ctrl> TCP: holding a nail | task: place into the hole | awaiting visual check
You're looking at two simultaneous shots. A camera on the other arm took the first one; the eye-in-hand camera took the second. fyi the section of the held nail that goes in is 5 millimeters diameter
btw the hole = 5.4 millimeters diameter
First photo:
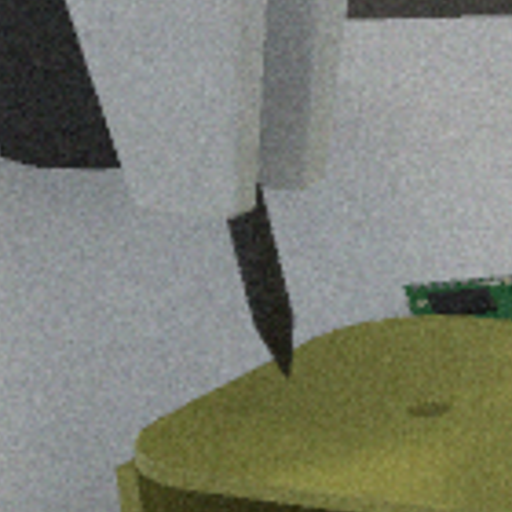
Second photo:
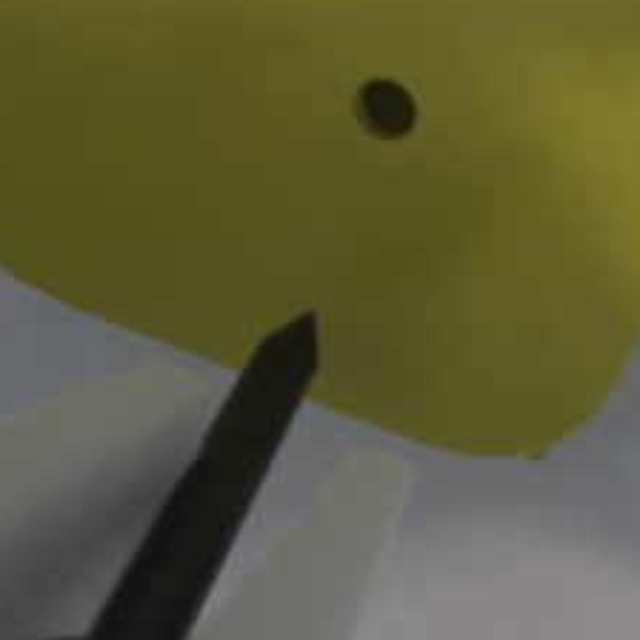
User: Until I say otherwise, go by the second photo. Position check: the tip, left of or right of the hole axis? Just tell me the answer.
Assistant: Left
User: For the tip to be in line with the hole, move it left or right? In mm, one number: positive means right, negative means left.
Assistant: 8.7
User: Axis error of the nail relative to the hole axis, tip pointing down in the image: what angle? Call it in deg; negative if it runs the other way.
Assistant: -6.8
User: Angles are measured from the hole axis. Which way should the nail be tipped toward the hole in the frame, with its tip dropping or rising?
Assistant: dropping
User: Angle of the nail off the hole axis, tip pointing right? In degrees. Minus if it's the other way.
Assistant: -7.3
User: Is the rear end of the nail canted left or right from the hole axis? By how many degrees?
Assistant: 7.3° right
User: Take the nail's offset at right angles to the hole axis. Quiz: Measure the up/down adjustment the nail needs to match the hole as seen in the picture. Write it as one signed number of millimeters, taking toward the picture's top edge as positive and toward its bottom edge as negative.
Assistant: +18.0 mm
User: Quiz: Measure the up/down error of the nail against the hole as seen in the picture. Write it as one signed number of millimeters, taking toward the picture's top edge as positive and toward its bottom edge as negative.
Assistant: -18.0 mm
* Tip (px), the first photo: x=288, y=376
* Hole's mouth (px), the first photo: x=429, y=409
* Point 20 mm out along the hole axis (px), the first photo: x=416, y=247
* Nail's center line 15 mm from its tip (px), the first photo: x=259, y=265
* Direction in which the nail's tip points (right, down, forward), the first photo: [0.16, 0.87, 0.47]
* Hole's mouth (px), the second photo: x=384, y=109
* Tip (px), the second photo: x=311, y=314
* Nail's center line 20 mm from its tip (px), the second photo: x=241, y=445
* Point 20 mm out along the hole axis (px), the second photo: x=281, y=169
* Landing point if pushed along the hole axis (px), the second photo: x=321, y=305
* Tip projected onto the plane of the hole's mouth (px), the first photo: x=289, y=393
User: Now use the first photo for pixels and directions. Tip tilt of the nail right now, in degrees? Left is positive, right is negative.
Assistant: -7.7°
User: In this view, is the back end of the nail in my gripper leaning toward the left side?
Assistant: Yes
